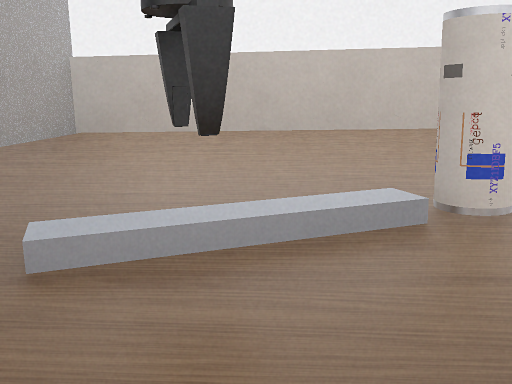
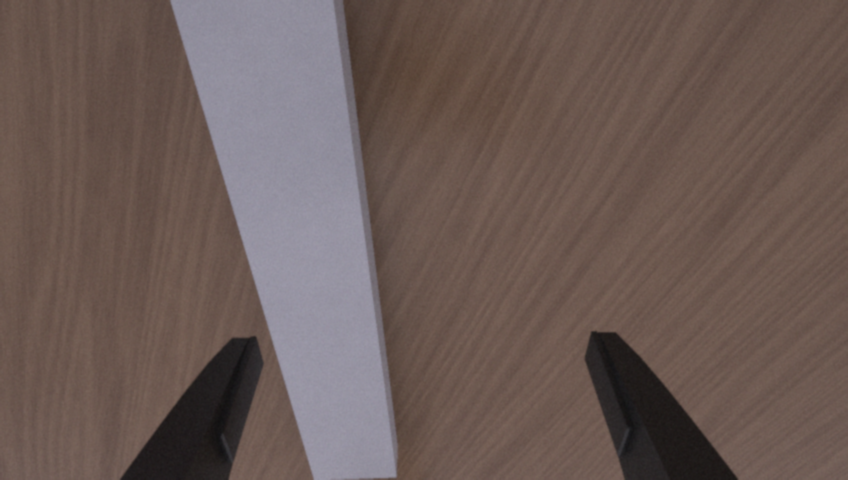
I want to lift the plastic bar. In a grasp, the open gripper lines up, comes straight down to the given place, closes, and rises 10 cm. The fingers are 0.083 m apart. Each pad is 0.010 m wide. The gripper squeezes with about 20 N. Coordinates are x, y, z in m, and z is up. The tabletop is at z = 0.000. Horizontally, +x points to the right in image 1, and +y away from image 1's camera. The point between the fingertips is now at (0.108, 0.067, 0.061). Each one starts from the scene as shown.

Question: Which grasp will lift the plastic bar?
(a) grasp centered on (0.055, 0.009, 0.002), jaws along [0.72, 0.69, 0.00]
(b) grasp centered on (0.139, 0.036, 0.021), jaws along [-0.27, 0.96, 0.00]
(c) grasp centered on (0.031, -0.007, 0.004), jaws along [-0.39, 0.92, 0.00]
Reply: (c)

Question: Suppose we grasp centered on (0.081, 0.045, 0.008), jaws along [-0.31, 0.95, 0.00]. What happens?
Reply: A finger hits the plastic bar on the way in.

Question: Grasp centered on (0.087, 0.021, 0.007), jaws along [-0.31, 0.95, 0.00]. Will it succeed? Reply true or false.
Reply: true

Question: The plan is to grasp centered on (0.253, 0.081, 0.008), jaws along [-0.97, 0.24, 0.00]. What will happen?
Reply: A finger hits the can on the way in.

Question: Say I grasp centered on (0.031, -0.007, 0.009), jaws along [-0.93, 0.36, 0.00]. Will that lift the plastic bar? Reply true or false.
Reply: false

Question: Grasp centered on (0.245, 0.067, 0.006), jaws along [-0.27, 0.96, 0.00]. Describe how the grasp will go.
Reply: It's held firmly, and lifts cleanly.

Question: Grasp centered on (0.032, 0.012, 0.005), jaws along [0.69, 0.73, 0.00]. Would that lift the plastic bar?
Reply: No
